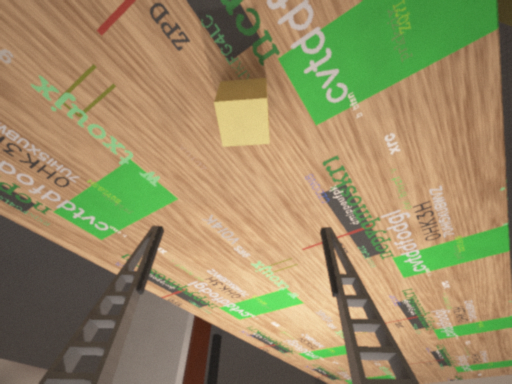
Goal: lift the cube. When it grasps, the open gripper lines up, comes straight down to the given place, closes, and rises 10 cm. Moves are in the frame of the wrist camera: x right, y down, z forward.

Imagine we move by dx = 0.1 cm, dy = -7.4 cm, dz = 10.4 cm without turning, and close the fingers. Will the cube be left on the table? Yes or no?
Yes

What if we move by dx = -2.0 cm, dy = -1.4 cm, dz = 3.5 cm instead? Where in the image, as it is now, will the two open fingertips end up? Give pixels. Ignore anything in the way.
(151, 198) and (275, 199)

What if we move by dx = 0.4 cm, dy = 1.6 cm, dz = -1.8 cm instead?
(159, 268) and (340, 270)

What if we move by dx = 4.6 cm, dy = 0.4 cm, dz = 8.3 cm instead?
(254, 218) and (352, 219)

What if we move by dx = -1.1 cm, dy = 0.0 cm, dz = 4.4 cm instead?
(169, 219) and (287, 220)

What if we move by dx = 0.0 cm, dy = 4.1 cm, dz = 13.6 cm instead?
(209, 250) and (288, 251)

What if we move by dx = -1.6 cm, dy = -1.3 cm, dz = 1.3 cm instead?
(142, 202) and (285, 203)

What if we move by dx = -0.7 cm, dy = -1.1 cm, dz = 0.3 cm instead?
(151, 206) and (305, 207)

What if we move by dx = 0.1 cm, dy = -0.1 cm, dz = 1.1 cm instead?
(171, 223) and (316, 225)
